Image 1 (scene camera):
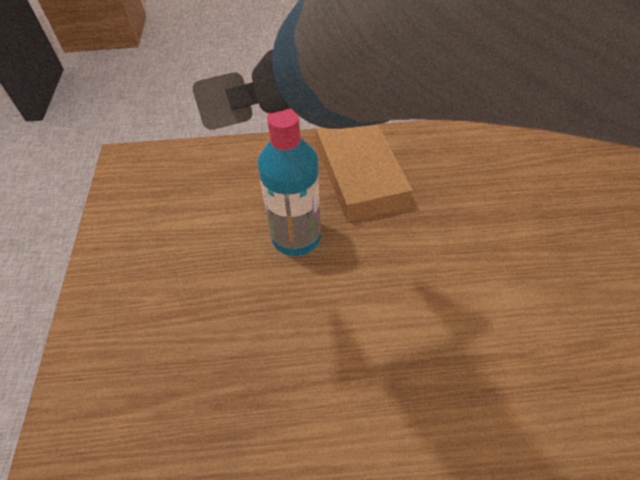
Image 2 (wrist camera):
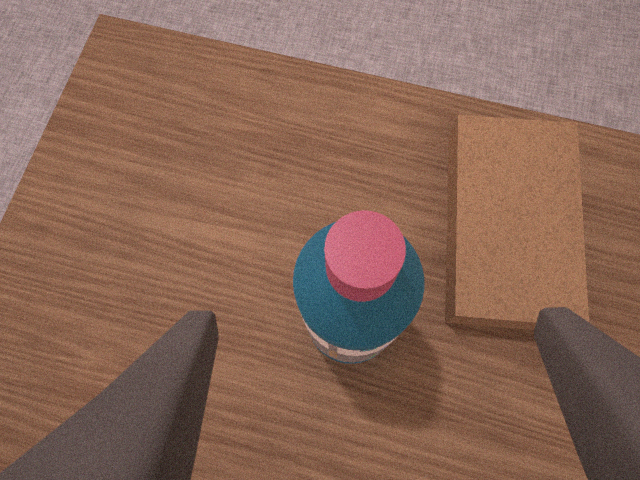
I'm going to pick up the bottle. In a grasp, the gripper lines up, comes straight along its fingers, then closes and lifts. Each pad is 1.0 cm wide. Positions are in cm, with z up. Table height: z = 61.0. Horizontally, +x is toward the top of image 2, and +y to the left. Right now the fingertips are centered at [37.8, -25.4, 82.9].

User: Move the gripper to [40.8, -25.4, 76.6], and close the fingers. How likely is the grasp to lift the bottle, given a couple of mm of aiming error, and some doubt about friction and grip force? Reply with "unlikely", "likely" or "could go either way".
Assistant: likely

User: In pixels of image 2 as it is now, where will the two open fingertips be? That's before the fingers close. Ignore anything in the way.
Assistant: [259, 266] and [464, 264]
